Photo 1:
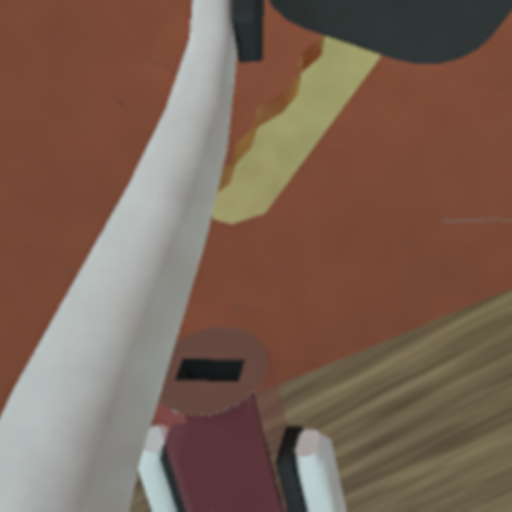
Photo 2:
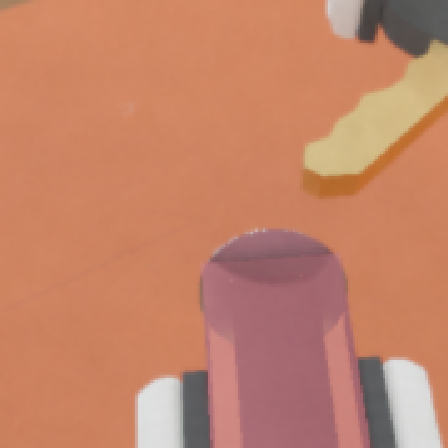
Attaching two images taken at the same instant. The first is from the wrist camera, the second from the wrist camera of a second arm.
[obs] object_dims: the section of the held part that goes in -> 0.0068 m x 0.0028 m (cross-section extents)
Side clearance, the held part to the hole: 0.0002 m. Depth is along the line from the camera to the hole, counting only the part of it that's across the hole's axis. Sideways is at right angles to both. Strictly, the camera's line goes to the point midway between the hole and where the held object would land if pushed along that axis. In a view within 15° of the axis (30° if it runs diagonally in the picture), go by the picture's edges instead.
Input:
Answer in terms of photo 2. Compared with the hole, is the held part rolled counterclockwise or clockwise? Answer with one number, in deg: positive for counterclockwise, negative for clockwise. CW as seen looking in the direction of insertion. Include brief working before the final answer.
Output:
Across its tip, its midline runs from [302, 178] to [321, 187]
Matched to the hole, that would run from [302, 180] to [321, 185]
So it's rolled about 13° counterclockwise
=> +13

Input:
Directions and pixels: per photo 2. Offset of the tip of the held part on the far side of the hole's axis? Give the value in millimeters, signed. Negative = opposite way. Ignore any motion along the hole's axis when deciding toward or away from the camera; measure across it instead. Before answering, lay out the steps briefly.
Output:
Photo 2: tip at [312, 182], hole at [274, 292]
Photo 1: tip at [222, 211], hole at [210, 370]
Let g be the gap along the axis, d the offset away from photo 2's camera, and s the offset to the right in photo 2
s ≈ 4.7 mm
In photo 2 it looks 10.2 mm out along the axis: 0.56 g - 0.83 d + 0.02 s = 10.2
In photo 1 it looks 15.5 mm out along the axis: 0.68 g + 0.64 d - 0.35 s = 15.5
Solving: g = 22.4 mm, d = 3.0 mm
=> +3.0

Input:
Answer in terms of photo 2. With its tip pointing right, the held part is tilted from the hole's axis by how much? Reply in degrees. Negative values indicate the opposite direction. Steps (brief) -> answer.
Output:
Tip at [312, 182]
20 mm back along its center line: [409, 97]
If it were straight, that would be at [297, 84]
The difference has a component of 108.8 px right
At about 9.58 px/mm, that's 108.8 / 9.58 = 11.4 mm
Its tail end leans asin(11.4 / 20) = 35° that way, so its tip points left
=> -35

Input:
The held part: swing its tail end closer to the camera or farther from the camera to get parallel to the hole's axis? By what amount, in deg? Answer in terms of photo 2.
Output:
closer, 3°
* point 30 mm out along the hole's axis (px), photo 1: [157, 177]
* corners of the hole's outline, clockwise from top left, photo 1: [182, 358], [245, 360], [238, 382], [174, 380]
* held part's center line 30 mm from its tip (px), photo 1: [353, 29]
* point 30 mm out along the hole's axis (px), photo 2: [256, 122]
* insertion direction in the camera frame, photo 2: [0.20, 0.62, -0.76]
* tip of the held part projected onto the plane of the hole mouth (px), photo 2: [331, 314]
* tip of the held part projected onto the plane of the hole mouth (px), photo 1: [257, 352]
